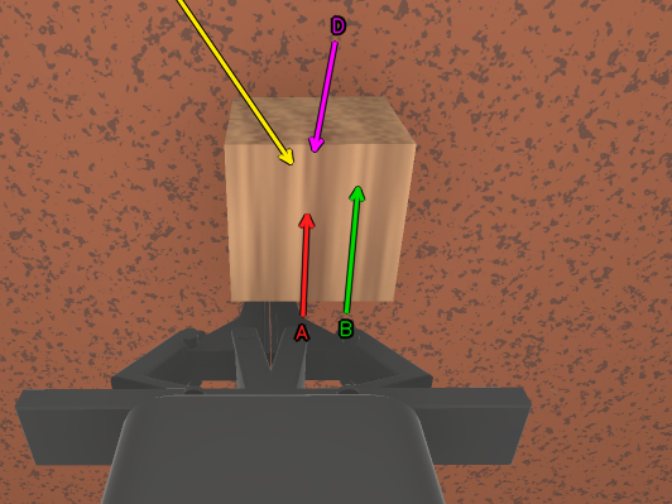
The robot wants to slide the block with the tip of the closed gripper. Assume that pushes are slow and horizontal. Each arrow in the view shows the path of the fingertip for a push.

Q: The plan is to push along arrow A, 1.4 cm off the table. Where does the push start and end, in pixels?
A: From (303, 315) to (307, 215)

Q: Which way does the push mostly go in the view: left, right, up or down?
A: up

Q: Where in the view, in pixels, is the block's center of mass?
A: (310, 195)

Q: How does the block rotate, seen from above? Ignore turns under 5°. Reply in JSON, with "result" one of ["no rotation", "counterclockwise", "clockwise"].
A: {"result": "no rotation"}
